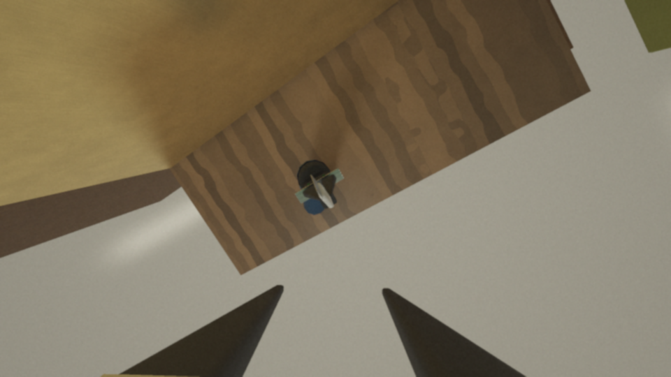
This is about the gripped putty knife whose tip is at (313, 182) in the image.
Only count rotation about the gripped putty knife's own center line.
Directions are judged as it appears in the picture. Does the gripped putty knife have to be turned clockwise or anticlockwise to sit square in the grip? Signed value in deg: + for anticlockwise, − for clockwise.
+9
